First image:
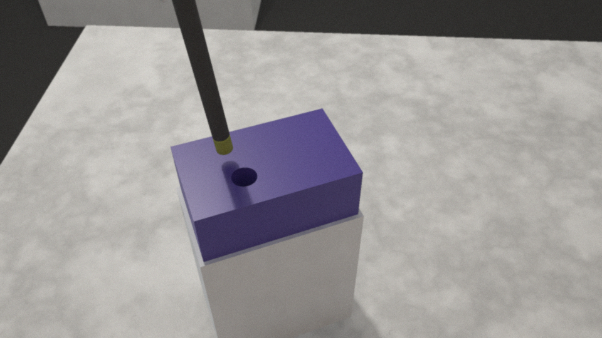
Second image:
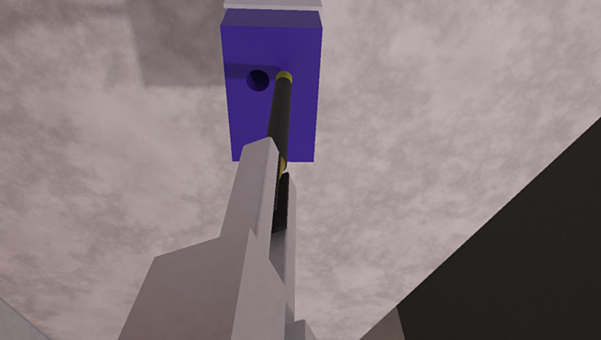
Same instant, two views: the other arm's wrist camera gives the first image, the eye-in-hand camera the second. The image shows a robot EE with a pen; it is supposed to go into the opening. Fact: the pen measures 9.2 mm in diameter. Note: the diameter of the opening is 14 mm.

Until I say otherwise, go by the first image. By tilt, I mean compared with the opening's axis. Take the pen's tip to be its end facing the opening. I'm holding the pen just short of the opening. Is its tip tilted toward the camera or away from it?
Away from the camera.

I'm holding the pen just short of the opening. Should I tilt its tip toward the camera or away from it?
Toward the camera.

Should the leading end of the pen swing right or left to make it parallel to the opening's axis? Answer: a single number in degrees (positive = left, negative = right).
5

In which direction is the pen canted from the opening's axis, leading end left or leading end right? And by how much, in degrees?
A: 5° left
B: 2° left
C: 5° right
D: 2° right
C

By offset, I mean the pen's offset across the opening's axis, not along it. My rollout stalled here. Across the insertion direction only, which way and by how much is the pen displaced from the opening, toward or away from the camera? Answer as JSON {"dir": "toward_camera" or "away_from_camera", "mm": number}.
{"dir": "away_from_camera", "mm": 14}

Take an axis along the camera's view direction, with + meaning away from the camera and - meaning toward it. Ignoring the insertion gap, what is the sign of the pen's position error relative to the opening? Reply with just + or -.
+

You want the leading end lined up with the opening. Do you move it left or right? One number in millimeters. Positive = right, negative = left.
8

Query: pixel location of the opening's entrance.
[244, 176]

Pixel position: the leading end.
[224, 149]

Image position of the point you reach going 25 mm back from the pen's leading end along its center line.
[215, 116]

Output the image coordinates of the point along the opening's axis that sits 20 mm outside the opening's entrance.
[241, 149]

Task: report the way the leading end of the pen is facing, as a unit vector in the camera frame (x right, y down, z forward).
[0.07, 0.64, 0.77]

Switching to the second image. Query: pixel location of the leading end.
[284, 78]

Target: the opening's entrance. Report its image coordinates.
[257, 80]

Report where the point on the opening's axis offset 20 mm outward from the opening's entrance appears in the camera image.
[255, 95]

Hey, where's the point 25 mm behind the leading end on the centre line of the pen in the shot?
[282, 93]

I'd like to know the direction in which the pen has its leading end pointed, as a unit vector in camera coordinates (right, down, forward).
[0.00, -0.53, 0.85]

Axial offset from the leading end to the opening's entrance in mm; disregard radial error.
8 mm

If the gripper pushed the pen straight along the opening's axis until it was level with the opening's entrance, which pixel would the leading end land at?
[284, 72]

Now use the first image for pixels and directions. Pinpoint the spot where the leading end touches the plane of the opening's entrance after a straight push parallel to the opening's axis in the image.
[226, 159]

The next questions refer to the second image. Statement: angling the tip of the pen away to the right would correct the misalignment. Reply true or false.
false

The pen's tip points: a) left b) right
b
